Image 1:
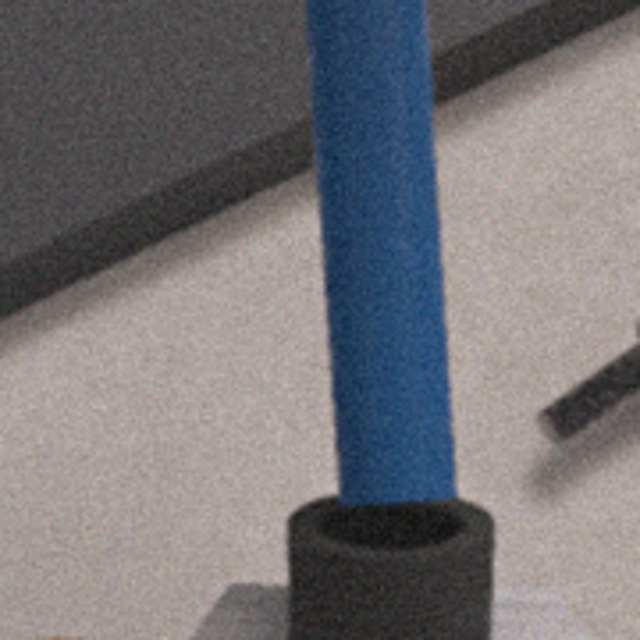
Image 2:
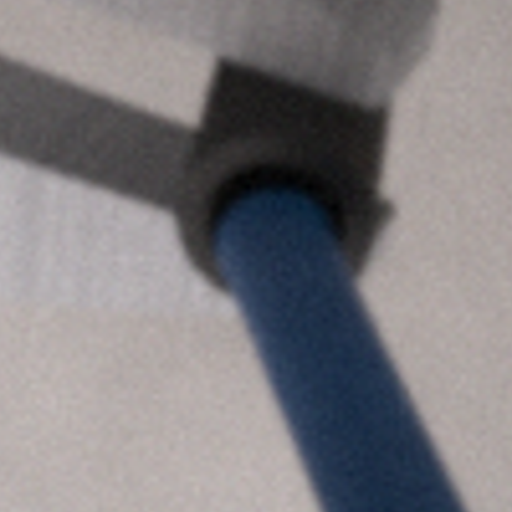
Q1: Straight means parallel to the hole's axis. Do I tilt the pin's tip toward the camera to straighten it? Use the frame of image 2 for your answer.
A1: Yes.
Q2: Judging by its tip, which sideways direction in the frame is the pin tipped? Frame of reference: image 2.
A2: Left
